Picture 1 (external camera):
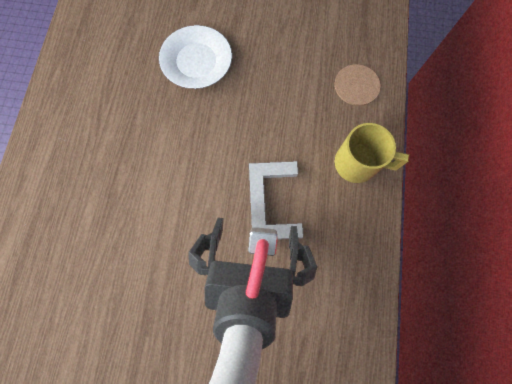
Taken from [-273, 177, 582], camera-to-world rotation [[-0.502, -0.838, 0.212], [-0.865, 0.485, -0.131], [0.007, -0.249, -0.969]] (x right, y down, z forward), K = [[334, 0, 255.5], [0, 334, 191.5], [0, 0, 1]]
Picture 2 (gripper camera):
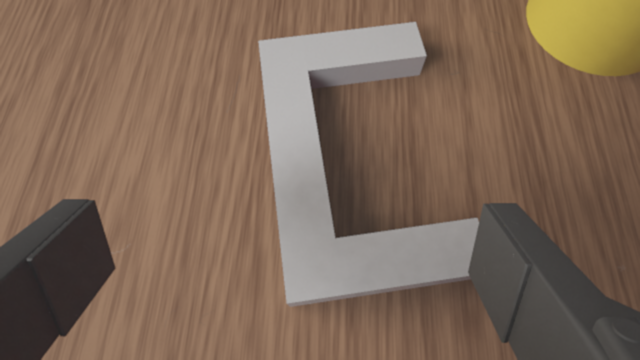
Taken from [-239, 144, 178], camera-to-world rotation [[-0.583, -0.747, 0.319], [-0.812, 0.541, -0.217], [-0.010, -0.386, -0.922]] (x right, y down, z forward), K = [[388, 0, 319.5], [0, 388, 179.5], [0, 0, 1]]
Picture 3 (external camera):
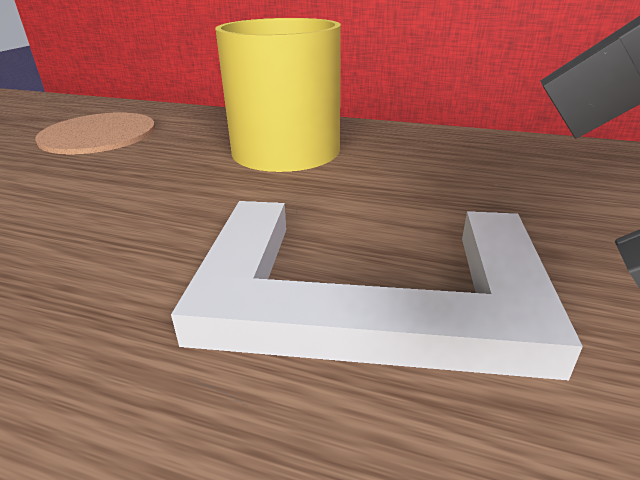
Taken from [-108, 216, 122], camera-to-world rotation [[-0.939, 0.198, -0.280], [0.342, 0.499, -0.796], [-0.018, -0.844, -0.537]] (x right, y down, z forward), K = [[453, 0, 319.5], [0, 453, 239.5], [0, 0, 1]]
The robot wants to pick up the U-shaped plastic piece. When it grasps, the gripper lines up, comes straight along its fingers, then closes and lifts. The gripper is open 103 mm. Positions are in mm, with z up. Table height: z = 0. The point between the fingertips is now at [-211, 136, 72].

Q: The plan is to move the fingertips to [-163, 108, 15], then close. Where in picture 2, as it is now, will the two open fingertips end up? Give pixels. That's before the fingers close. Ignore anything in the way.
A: [182, 150] and [402, 152]

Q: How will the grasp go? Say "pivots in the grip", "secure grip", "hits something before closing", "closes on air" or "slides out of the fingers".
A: secure grip
